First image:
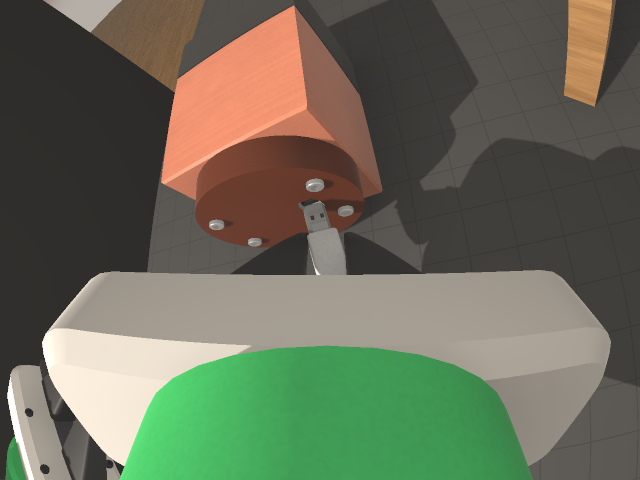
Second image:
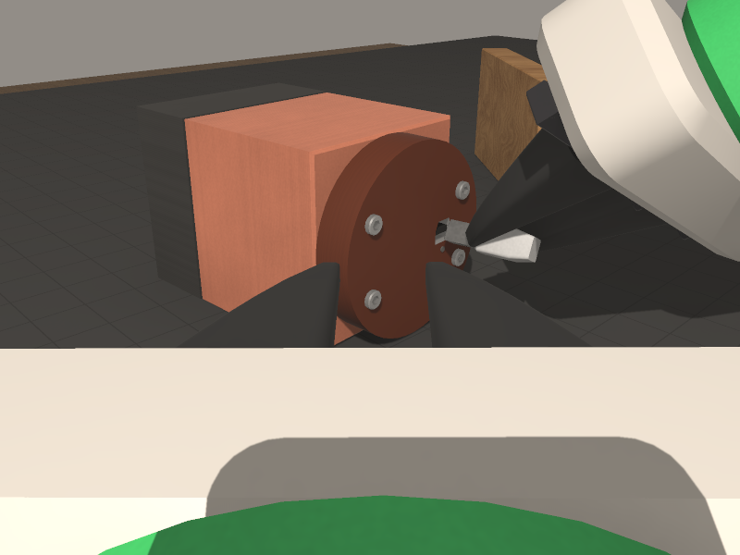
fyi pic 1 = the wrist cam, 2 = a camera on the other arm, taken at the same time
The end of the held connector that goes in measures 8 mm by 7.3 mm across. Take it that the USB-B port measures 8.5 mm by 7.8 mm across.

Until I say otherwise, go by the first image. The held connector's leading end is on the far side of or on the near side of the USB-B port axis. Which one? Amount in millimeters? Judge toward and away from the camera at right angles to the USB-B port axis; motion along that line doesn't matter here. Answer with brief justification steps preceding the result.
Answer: The first image: leading end at x=313, y=208, USB-B port at x=310, y=204
The second image: leading end at x=450, y=231, USB-B port at x=443, y=230
Let g be the gap along the axis, d the offset away from the first image's camera, and s the offset to the right in the first image
s ≈ 1.2 mm
In the first image it looks 1.6 mm out along the axis: 0.88 g + 0.47 d = 1.6
In the second image it looks -0.6 mm across the axis (down is positive): 1.0 d + 0.03 s = -0.6
Solving: g = 2.2 mm, d = -0.6 mm
Answer: 0.6 mm to the near side
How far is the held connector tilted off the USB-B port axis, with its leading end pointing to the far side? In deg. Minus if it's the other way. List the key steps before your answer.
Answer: Leading end at x=313, y=208
20 mm back along its center line: x=327, y=256
If it were straight, that would be at x=320, y=259
The difference has a component of 1.4 px to the near side
At about 0.95 px/mm, that's 1.4 / 0.95 = 1.5 mm
Its tail end leans asin(1.5 / 20) = 4° that way, so its leading end points to the far side
Answer: 4
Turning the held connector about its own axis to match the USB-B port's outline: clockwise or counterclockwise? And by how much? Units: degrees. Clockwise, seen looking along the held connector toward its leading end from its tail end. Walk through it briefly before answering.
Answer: Across its leading end, its midline runs from x=303, y=211 to x=324, y=206
Matched to the USB-B port, that would run from x=305, y=213 to x=323, y=204
So it's rolled about 28° clockwise
Answer: 28° counterclockwise
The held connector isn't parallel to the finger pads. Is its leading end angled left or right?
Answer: left
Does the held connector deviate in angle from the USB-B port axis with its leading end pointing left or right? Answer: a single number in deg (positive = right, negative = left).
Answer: -8
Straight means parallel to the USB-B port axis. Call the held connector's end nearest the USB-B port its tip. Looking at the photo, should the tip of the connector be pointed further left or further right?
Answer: It should be pointed further right.
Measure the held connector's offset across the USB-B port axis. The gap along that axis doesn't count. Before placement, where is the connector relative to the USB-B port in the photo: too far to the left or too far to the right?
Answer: It's too far to the right.
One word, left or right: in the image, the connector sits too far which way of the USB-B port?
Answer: right
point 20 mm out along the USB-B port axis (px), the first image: x=316, y=254
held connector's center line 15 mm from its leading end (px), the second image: x=491, y=240
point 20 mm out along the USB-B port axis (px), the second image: x=493, y=246
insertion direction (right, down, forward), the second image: [-0.74, -0.29, 0.60]
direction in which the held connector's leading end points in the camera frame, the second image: [-0.84, -0.23, 0.49]
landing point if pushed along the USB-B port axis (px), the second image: x=445, y=229
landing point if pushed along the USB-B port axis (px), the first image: x=313, y=203
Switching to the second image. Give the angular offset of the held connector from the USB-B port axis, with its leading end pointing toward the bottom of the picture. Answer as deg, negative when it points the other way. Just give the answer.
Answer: 4
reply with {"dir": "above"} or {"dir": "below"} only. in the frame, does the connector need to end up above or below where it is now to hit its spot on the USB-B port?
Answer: {"dir": "below"}
